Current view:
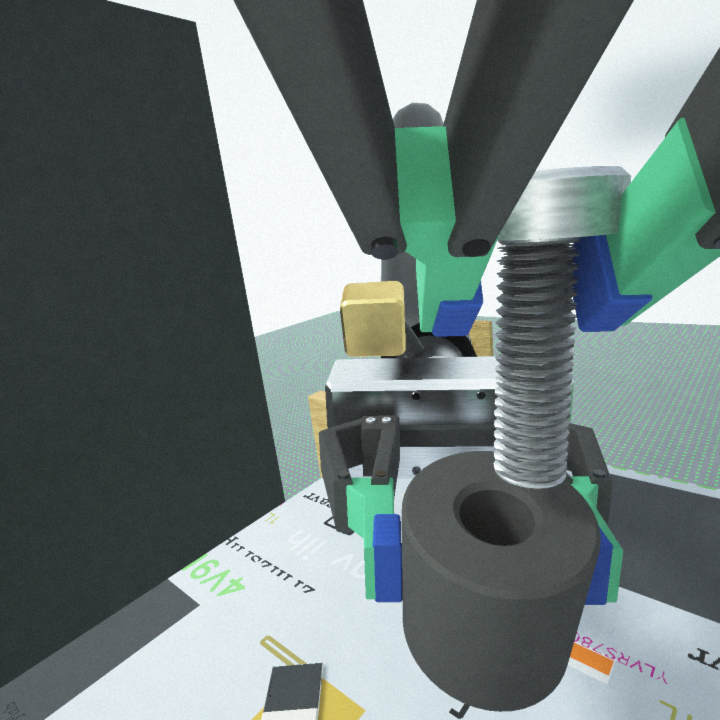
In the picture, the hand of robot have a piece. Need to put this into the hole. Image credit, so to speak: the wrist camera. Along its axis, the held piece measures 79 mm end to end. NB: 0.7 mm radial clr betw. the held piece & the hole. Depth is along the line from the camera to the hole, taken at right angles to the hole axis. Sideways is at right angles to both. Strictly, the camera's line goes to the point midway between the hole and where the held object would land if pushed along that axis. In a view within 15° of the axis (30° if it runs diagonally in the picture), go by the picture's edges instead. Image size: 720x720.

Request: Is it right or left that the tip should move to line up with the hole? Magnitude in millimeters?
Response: 7.1 mm left
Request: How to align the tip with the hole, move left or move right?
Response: left
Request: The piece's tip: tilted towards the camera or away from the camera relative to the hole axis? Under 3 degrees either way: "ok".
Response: towards
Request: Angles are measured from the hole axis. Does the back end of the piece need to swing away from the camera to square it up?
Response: No
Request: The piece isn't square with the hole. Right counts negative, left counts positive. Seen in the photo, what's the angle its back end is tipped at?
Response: 5°
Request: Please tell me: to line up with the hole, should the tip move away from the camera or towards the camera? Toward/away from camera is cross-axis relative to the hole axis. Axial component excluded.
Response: towards
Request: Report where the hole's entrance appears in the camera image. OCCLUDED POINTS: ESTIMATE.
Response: (497, 511)
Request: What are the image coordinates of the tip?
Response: (529, 471)
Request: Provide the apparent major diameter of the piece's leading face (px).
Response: 68
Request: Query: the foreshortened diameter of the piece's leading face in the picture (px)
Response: 31
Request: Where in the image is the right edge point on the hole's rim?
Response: (535, 520)
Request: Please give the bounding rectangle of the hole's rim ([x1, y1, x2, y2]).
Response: [459, 485, 535, 540]
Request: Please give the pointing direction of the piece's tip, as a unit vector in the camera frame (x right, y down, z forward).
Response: [0.06, 0.96, 0.28]
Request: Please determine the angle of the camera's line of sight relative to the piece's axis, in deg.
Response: 61
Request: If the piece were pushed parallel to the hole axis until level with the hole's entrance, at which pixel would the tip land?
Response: (524, 504)
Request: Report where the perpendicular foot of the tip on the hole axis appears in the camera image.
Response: (501, 478)
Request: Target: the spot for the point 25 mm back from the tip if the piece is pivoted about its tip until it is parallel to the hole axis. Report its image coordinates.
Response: (541, 397)
